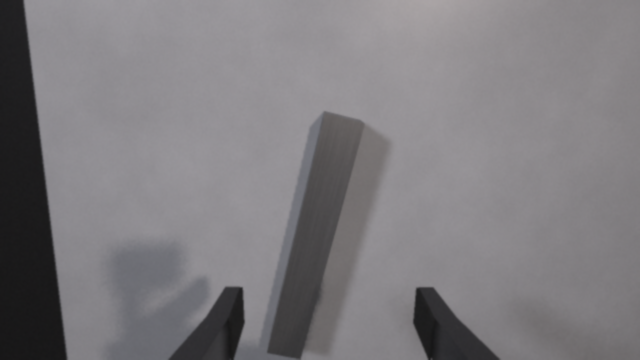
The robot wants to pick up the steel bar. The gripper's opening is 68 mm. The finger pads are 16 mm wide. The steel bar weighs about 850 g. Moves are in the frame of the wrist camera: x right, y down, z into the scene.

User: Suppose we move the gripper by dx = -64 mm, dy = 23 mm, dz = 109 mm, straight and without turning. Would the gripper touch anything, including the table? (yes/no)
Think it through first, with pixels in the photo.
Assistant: Path of the gripper's tip: (329, 305) to (234, 282)
Height above the table: 116 mm to 16 mm
After 116 mm, a finger hits the steel bar at (291, 273).
Answer: yes

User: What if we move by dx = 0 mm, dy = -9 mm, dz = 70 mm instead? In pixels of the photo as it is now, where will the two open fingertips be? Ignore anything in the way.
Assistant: (269, 248) and (383, 249)

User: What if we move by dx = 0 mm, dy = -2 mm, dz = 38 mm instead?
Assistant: (260, 274) and (394, 274)
